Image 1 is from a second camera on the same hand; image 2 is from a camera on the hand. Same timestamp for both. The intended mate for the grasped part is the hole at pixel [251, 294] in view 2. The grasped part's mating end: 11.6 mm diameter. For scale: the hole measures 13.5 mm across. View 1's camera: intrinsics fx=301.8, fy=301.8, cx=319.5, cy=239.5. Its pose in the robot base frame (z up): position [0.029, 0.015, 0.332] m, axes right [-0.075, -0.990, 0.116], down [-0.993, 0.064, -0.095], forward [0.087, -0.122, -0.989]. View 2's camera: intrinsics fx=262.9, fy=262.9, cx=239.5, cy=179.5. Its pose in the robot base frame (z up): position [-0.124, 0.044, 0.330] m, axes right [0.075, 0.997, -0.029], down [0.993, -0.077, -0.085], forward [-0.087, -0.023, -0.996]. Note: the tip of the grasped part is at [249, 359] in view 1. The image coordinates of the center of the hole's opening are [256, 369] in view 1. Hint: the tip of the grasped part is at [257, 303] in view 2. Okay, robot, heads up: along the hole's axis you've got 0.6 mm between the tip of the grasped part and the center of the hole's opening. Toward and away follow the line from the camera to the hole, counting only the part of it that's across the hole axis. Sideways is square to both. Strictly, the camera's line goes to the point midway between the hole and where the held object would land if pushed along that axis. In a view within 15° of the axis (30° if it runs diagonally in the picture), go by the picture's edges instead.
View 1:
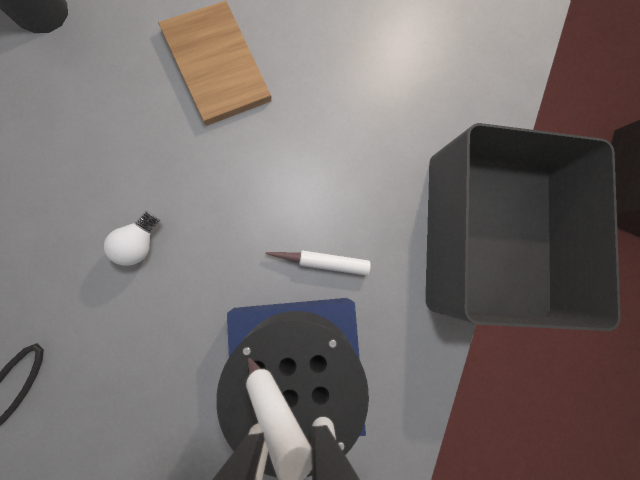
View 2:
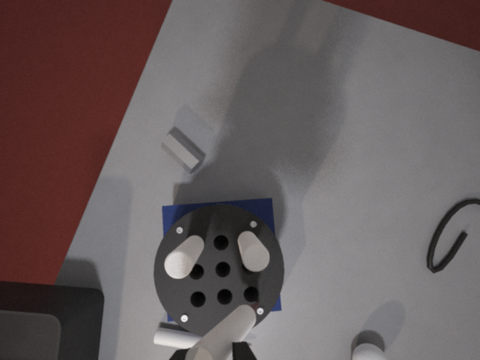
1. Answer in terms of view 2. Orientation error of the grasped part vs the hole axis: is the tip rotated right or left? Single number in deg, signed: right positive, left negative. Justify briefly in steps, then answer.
Tip at [257, 303]
50 mm back along its center line: [240, 322]
If it were straight, that would be at [265, 331]
The difference has a component of 22.4 px left
At about 1.47 px/mm, that's 22.4 / 1.47 = 15.2 mm
Its rear end leans asin(15.2 / 50) = 18° that way, so its tip points right
Answer: 18

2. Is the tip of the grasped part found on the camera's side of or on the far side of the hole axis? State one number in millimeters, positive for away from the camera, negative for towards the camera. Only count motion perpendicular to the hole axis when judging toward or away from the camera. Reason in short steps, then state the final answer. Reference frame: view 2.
View 2: tip at [257, 303], hole at [251, 294]
View 1: tip at [249, 359], hole at [256, 369]
Let g be the gap along the axis, d the offset away from view 2's camera, and s the offset to the right in view 2
s ≈ 3.2 mm
In view 2 it looks 8.5 mm out along the axis: 0.32 g + 0.95 d - 0.02 s = 8.5
In view 1 it looks -4.1 mm out along the axis: 0.34 g - 0.7 d + 0.62 s = -4.1
Solving: g = 0.4 mm, d = 8.9 mm
Answer: 8.9

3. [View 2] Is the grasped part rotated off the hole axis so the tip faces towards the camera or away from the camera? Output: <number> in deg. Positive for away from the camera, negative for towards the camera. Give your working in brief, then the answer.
Tip at [257, 303]
50 mm back along its center line: [240, 322]
If it were straight, that would be at [265, 331]
The difference has a component of 14.3 px towards the camera
At about 1.52 px/mm, that's 14.3 / 1.52 = 9.4 mm
Its rear end leans asin(9.4 / 50) = 11° that way, so its tip points away from the camera
Answer: 11
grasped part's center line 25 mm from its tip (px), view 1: [255, 373]
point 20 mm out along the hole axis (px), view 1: [251, 379]
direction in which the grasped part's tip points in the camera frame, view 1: [-0.38, -0.02, 0.92]
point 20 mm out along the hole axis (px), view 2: [253, 302]
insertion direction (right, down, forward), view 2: [-0.04, 0.09, 0.99]
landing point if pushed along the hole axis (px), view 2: [257, 303]
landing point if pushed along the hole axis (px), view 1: [249, 359]

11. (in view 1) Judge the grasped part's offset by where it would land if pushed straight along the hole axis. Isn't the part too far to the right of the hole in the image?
No

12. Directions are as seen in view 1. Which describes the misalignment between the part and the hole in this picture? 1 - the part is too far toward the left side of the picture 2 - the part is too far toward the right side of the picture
1

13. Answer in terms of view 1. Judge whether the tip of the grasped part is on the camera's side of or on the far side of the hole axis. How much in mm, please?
4.1 mm to the camera's side

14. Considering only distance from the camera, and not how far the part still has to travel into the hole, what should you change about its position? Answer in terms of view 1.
Move it farther from the camera
